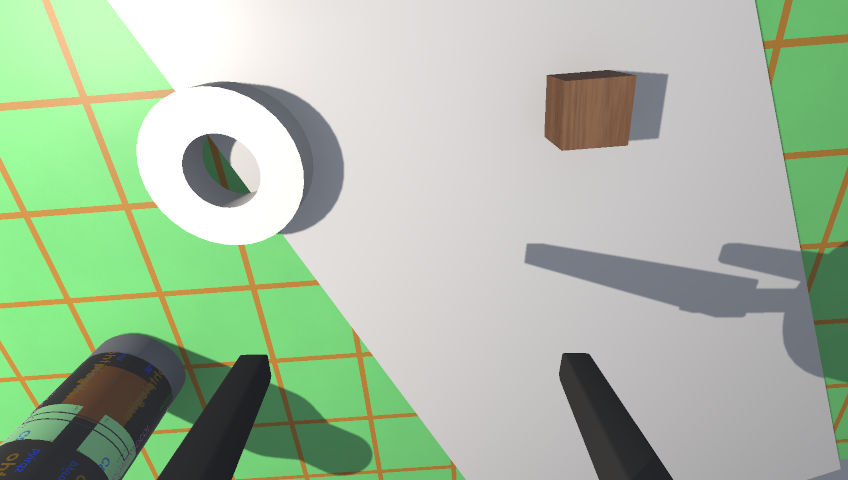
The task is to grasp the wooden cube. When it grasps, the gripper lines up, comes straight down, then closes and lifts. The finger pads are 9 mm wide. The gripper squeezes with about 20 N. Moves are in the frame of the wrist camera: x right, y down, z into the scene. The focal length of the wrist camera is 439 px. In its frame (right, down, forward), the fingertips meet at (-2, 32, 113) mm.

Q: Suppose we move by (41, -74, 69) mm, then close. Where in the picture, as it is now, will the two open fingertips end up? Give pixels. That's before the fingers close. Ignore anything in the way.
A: (428, 138) and (607, 139)

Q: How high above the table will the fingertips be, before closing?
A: 16 mm

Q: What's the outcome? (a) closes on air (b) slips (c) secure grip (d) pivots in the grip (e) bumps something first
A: e
